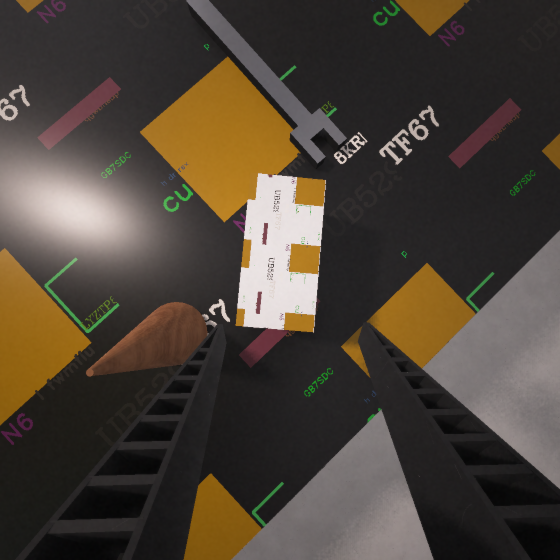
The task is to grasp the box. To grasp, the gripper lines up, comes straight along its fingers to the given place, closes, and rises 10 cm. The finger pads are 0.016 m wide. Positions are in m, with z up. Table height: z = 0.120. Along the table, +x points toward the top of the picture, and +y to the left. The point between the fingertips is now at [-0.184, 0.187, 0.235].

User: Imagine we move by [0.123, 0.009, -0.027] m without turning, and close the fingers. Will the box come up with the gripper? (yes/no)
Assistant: no

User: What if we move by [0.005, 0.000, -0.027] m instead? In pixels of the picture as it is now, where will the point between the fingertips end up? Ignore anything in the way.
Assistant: [289, 317]

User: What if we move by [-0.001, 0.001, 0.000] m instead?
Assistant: [291, 334]

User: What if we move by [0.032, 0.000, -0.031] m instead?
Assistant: [289, 280]

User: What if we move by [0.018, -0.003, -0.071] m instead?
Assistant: [289, 296]
